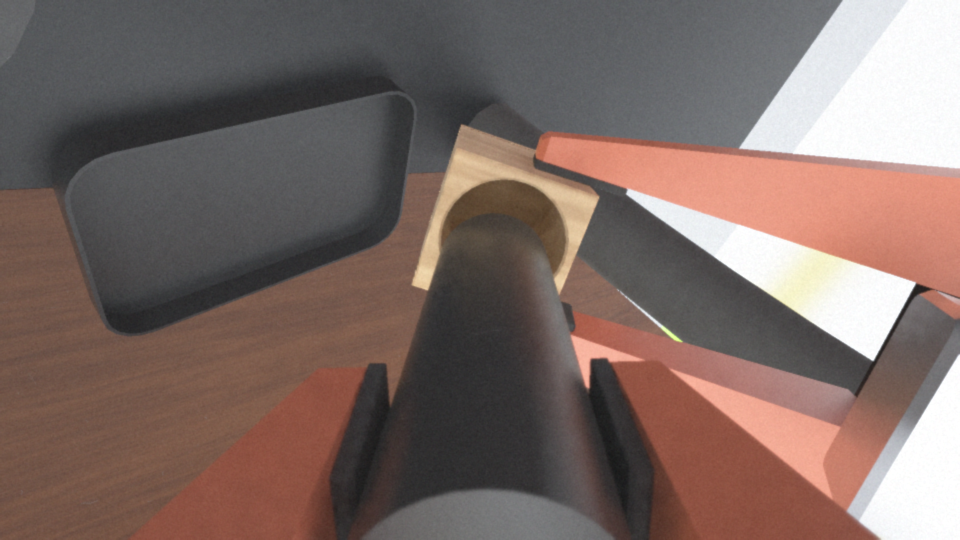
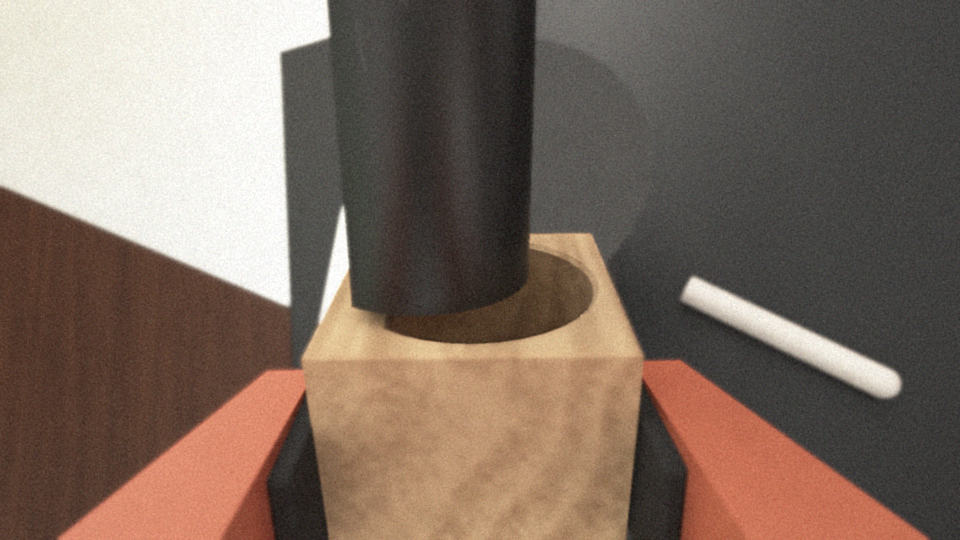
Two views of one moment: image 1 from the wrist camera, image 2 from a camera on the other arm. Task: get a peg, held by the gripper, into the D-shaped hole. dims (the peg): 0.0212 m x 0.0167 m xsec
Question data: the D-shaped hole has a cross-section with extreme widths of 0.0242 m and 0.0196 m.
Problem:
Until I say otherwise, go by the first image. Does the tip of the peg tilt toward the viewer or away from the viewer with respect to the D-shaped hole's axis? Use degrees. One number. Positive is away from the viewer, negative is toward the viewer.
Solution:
1.8
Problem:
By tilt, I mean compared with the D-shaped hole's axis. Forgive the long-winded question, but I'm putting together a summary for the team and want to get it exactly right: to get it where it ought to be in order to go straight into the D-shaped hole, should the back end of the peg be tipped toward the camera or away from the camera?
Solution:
Away
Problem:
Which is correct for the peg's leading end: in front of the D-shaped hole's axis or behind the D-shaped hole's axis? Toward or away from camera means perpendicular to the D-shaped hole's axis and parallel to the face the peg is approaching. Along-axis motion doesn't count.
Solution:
Behind
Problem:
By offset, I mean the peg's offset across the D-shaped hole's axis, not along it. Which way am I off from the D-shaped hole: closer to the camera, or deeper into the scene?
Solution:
Deeper into the scene.
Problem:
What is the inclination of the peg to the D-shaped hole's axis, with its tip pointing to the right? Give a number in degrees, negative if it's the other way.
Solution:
1.6
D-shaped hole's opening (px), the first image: [503, 242]
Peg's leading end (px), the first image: [493, 267]
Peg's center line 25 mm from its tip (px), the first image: [492, 312]
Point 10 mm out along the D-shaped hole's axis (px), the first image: [506, 257]
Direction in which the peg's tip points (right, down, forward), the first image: [0.02, -0.29, 0.96]
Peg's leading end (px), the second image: [425, 271]
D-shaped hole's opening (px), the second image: [474, 281]
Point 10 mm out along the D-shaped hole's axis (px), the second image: [472, 188]
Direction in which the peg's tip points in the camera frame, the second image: [0.00, 0.93, 0.37]
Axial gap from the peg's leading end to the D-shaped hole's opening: 1 mm
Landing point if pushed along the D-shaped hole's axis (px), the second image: [426, 280]
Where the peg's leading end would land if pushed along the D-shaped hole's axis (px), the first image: [493, 265]
